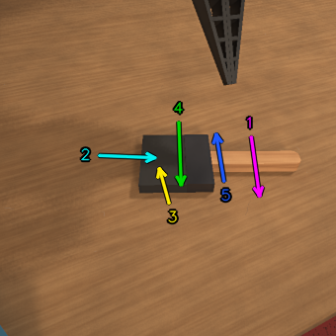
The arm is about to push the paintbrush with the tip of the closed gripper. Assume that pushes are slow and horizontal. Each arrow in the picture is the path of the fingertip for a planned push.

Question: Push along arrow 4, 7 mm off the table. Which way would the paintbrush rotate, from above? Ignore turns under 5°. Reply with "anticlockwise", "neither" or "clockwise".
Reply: anticlockwise
